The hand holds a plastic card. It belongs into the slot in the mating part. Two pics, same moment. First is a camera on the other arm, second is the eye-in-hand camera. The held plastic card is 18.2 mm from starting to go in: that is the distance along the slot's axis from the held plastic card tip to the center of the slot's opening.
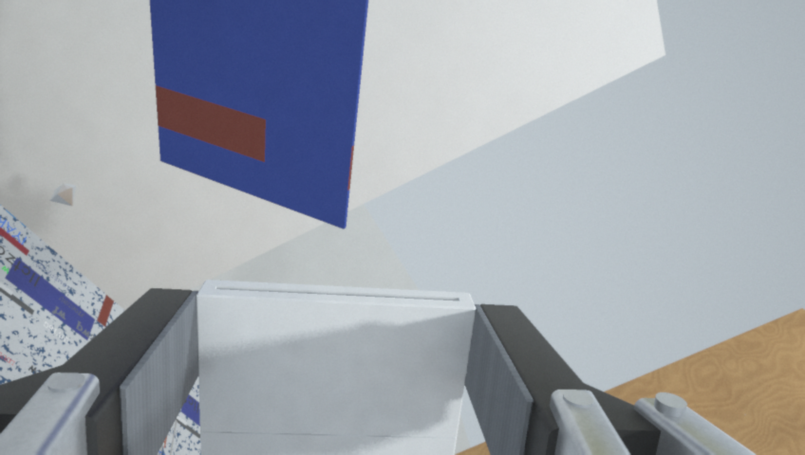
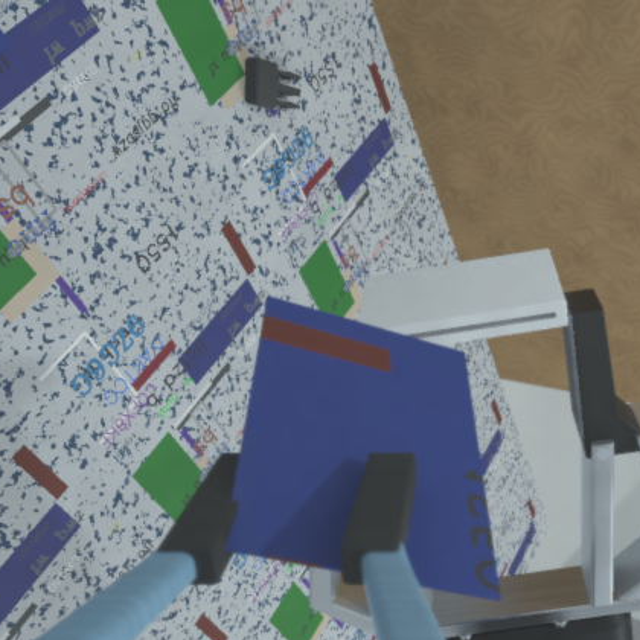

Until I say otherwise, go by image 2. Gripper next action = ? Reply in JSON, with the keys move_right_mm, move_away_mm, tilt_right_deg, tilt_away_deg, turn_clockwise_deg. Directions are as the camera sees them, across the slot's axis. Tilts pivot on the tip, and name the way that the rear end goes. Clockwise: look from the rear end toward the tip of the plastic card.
{"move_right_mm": 25.5, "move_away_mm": 8.0, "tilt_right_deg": -4, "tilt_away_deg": -8, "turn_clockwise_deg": -30}

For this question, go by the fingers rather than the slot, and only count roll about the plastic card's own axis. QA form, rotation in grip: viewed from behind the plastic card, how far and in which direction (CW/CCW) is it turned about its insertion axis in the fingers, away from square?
23° CW

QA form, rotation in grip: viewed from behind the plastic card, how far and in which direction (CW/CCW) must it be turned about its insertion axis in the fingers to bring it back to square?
23° CCW
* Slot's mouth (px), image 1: (340, 293)
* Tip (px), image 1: (246, 192)
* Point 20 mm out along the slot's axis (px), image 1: (345, 209)
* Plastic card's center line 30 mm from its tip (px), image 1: (247, 63)
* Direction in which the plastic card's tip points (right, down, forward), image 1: [-0.13, 0.88, 0.46]
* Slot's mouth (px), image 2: (462, 329)
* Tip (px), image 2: (369, 325)
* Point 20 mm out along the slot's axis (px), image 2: (464, 360)
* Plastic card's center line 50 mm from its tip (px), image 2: (369, 450)
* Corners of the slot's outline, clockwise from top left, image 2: (370, 340), (553, 312), (554, 317), (371, 345)
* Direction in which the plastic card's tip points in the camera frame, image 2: [-0.10, -0.66, 0.74]
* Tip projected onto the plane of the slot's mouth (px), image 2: (373, 298)
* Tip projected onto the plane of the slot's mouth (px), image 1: (246, 264)

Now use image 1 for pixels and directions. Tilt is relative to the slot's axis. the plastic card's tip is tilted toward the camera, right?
no

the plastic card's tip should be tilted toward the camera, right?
yes

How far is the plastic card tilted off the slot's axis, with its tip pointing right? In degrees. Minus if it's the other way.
-1

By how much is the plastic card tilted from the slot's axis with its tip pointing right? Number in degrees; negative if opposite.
-1

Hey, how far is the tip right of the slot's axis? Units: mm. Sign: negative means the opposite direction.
-21.7

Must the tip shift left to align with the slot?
No
